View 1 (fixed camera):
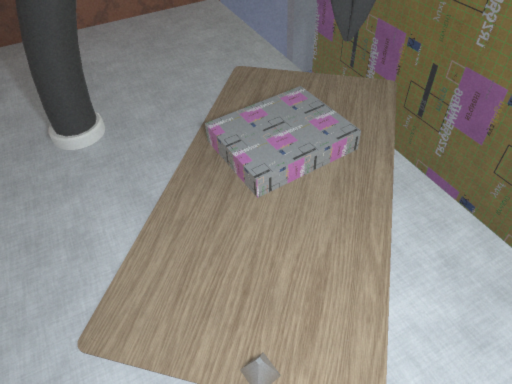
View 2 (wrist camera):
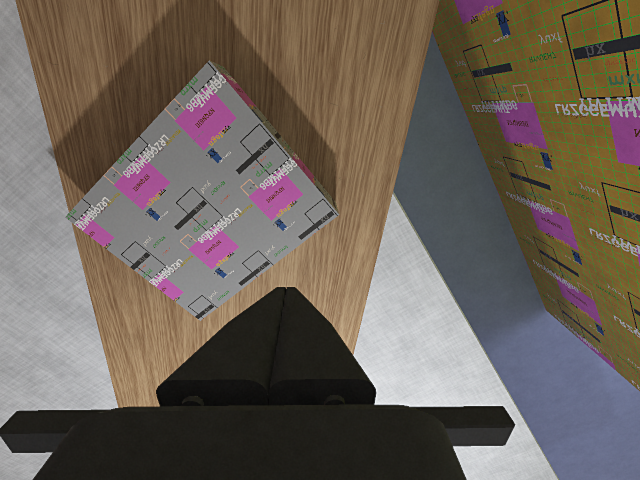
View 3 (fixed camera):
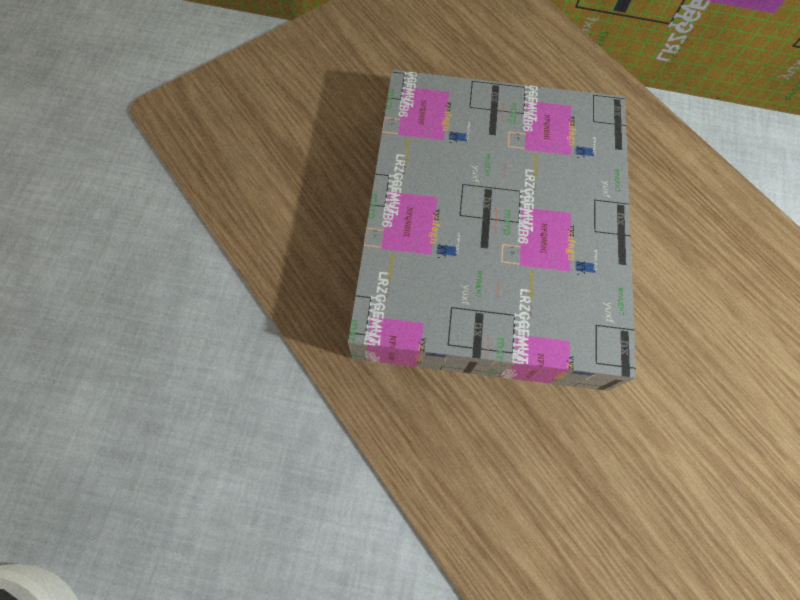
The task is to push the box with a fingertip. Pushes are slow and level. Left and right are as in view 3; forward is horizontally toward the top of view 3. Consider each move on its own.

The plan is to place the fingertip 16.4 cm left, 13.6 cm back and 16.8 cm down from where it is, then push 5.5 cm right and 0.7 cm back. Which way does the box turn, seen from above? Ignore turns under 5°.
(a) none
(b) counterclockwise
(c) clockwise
b

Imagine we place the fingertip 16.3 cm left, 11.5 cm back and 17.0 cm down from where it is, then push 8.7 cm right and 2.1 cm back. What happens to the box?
It slides, and turns counterclockwise by about 30° (seen from above).

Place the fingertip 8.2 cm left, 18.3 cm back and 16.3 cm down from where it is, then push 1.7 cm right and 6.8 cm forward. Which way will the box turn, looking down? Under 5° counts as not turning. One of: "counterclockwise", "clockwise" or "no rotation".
no rotation

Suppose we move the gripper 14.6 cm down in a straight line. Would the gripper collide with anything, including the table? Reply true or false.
true

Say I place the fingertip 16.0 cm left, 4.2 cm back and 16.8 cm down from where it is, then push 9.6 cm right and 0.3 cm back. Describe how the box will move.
It slides, and turns clockwise by about 20° (seen from above).

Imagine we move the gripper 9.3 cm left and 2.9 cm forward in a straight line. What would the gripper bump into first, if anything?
Nothing

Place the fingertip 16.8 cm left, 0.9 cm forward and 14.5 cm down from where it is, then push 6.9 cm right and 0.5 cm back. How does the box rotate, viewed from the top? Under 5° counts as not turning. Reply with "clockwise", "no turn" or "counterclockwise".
clockwise

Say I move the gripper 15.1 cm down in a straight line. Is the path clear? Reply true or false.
false

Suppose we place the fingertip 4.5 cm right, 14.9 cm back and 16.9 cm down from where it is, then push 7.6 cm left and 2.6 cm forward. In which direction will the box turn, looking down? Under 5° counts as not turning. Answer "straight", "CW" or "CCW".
CW

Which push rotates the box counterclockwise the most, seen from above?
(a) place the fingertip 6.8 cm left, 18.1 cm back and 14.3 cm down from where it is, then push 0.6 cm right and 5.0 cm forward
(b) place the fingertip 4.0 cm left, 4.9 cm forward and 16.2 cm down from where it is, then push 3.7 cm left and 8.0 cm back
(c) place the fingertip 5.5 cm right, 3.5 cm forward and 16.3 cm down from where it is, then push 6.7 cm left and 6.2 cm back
(b)

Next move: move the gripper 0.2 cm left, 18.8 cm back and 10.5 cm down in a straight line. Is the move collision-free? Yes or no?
Yes
